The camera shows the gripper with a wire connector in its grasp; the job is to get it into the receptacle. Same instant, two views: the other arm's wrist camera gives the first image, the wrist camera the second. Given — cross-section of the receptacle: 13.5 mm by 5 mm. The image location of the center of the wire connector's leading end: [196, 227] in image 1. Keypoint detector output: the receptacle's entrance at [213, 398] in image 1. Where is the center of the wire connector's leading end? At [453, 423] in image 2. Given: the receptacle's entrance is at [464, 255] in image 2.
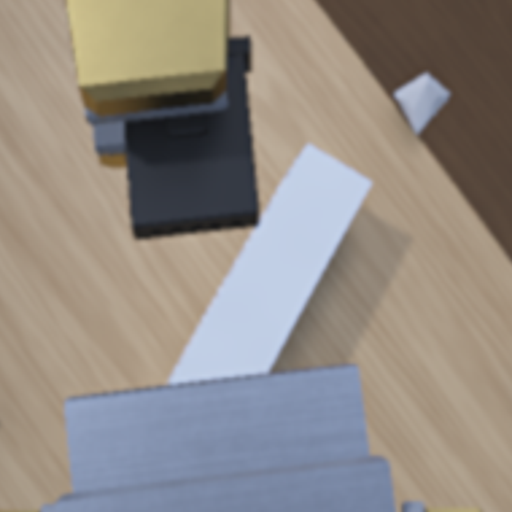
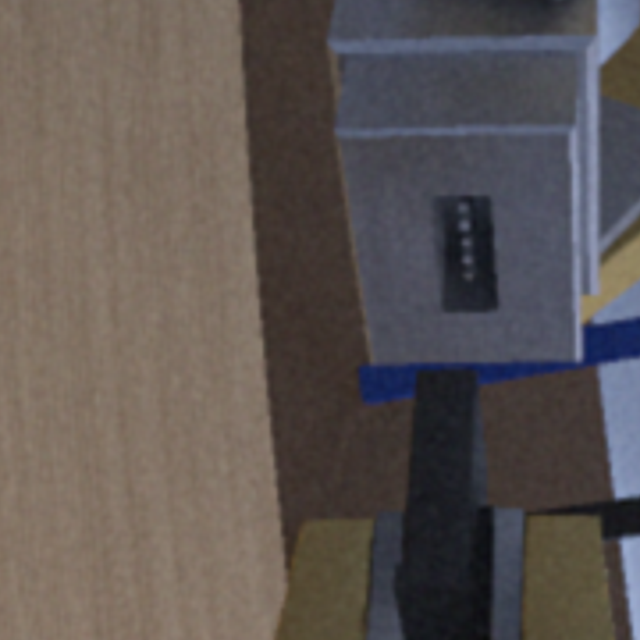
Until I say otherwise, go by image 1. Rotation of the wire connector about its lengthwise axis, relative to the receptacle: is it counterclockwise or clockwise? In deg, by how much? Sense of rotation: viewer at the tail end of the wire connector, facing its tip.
0 degrees
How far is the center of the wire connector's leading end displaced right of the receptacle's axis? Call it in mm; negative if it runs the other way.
0.0
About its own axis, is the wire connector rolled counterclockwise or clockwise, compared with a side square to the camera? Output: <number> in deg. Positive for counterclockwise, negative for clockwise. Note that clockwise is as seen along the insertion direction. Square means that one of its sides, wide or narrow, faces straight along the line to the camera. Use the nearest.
-1
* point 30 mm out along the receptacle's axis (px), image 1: [187, 117]
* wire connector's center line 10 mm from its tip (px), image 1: [188, 137]
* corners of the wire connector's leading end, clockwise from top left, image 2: [415, 366], [477, 365], [488, 475], [431, 476]
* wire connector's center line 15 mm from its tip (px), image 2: [444, 588]
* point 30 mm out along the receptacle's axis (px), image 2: [445, 556]
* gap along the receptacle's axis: 17.8 mm
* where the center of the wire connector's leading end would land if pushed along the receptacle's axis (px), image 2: [464, 255]
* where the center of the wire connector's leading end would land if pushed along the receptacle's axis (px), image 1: [213, 398]
